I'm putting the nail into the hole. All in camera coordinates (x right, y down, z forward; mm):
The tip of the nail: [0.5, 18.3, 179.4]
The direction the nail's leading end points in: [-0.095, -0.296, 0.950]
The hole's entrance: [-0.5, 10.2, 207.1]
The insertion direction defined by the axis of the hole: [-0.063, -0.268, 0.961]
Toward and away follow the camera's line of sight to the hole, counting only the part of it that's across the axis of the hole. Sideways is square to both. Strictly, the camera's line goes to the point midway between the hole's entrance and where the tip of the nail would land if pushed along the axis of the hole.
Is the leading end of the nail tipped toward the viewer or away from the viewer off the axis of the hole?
Toward

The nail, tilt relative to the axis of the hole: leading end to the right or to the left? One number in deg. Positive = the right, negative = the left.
-2

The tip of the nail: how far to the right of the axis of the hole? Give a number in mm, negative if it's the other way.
-0.9
